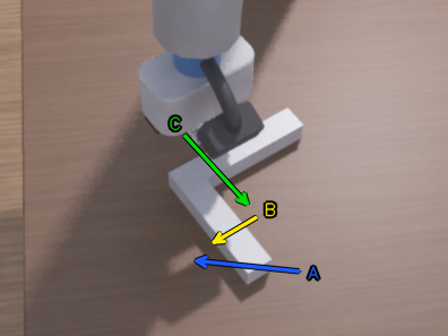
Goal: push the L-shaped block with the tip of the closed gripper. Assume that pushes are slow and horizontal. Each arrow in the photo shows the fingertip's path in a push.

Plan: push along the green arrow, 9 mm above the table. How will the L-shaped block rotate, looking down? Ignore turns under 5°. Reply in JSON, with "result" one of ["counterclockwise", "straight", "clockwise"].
{"result": "straight"}
